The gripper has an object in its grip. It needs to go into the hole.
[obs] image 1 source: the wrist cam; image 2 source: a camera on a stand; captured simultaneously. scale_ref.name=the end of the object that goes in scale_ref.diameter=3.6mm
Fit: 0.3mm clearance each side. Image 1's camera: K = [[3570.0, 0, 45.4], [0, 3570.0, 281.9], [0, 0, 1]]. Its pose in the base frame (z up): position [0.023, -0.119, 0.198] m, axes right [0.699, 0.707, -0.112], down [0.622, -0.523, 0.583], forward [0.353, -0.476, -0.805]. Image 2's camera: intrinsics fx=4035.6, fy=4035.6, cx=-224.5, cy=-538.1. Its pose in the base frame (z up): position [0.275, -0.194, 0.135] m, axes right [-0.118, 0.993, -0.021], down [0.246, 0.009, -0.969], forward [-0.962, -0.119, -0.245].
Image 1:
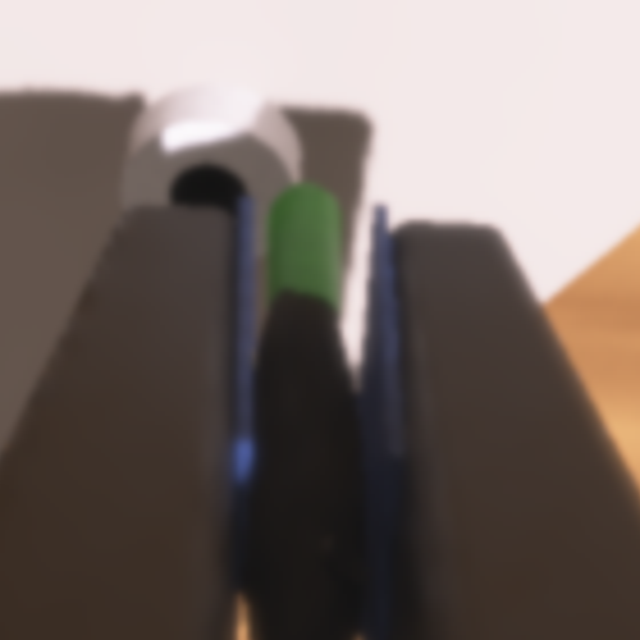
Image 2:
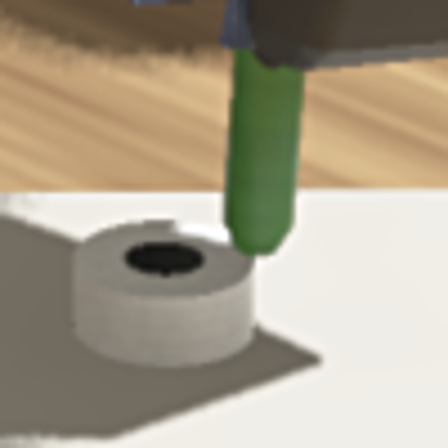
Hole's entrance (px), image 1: [208, 196]
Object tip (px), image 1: [304, 200]
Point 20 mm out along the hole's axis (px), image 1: [176, 438]
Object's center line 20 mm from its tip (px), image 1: [303, 435]
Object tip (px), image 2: [255, 247]
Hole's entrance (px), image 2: [164, 258]
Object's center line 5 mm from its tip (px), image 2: [262, 153]
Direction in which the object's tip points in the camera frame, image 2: [-0.04, 0.97, 0.26]
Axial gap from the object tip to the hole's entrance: 2 mm
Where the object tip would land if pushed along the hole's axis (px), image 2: [255, 283]
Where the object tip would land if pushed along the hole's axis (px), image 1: [306, 179]

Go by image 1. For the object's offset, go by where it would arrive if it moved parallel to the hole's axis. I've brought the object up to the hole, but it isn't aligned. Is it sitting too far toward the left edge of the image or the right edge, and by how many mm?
The right edge, 5 mm

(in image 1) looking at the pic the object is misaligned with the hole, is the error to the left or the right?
to the right

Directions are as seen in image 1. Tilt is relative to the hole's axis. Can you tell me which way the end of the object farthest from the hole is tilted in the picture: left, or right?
Right

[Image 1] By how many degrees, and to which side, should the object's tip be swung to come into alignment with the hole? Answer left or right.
3 degrees, right

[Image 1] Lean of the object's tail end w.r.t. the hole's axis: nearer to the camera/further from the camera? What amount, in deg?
Nearer, 2 deg

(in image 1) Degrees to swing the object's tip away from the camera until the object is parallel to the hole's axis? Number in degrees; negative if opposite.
-2

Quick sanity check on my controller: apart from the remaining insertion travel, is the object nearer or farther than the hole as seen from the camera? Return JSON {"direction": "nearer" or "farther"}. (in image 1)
{"direction": "nearer"}

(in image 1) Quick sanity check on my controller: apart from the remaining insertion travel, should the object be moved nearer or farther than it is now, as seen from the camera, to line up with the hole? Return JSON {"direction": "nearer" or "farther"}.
{"direction": "farther"}
